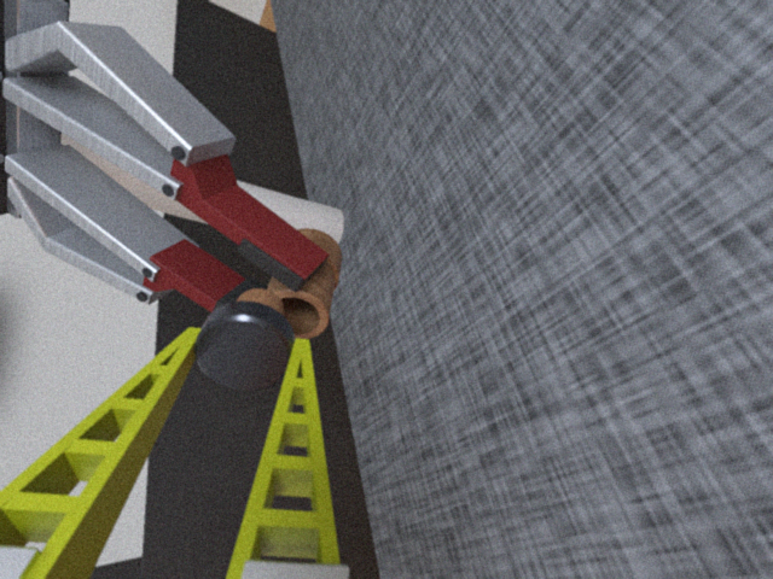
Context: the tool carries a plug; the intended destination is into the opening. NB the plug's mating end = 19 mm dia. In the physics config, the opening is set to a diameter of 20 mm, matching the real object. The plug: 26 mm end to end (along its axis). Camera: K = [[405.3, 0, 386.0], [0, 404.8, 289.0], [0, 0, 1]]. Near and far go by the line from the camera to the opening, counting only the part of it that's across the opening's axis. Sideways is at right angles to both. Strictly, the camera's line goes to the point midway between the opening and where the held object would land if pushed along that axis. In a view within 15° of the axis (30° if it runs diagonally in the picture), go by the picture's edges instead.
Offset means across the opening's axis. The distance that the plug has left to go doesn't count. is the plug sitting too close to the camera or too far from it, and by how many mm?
too close to the camera, 15.1 mm
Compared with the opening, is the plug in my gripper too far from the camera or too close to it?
It's too close to the camera.
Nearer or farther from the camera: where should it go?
farther
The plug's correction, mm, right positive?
12.3 mm
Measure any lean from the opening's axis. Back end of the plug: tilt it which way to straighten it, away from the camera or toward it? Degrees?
Away from the camera, 11°
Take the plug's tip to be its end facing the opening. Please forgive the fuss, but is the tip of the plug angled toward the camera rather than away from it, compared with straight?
No
